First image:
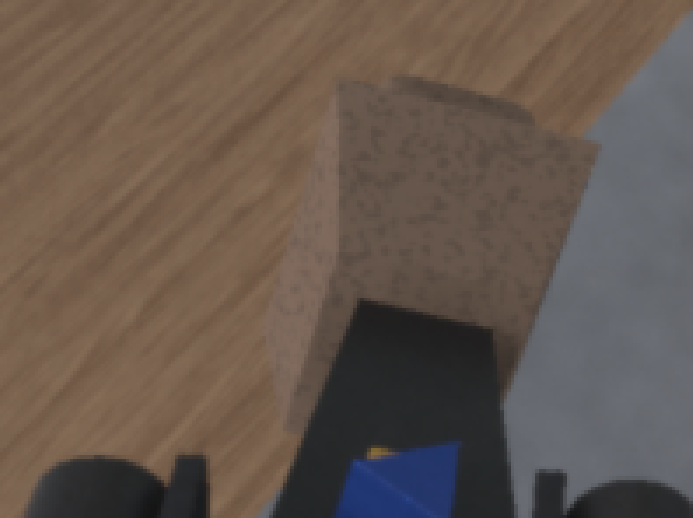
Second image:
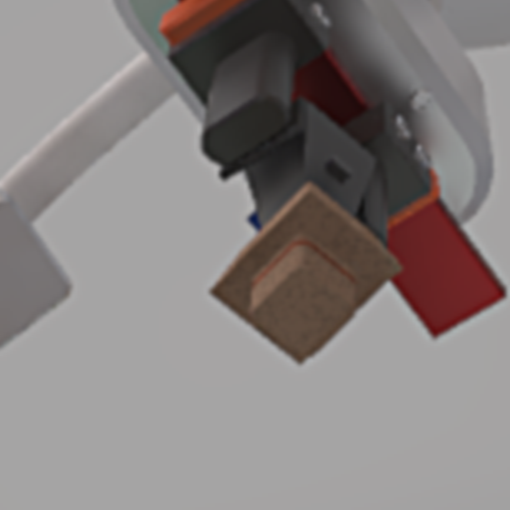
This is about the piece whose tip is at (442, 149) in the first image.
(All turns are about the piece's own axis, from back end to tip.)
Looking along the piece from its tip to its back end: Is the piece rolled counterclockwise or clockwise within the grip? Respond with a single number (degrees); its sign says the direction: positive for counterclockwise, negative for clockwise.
13

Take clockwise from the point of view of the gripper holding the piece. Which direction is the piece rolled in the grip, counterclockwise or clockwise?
clockwise
